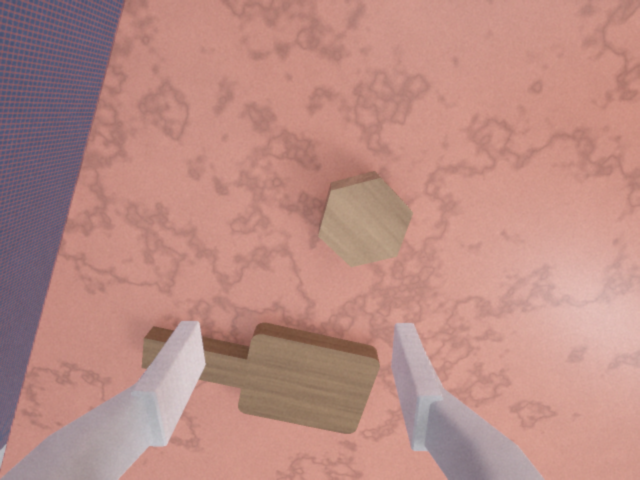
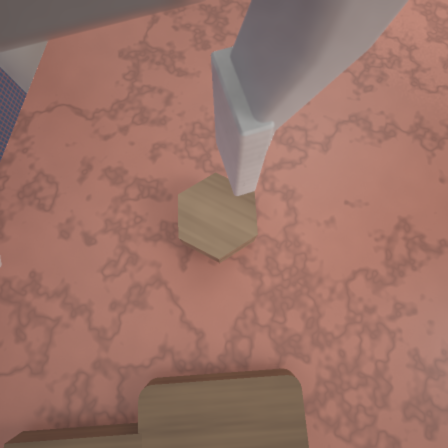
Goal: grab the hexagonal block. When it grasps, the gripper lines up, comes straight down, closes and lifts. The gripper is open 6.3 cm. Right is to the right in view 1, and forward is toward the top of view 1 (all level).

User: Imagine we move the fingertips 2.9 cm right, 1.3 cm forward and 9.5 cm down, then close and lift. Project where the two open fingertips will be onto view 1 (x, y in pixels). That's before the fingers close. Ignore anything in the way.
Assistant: [306, 221] and [416, 221]

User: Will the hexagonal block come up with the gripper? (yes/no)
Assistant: yes

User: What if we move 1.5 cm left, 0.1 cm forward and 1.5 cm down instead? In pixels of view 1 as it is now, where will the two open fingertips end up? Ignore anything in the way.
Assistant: [175, 316] and [343, 317]

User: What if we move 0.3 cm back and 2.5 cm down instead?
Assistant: [224, 310] and [381, 312]

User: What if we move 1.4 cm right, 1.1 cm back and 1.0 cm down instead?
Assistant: [253, 352] and [424, 354]

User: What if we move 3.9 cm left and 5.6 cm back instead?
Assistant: [120, 460] and [280, 463]

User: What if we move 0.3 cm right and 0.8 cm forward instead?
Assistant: [208, 322] and [402, 324]

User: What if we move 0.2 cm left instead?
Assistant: [196, 343] and [386, 345]
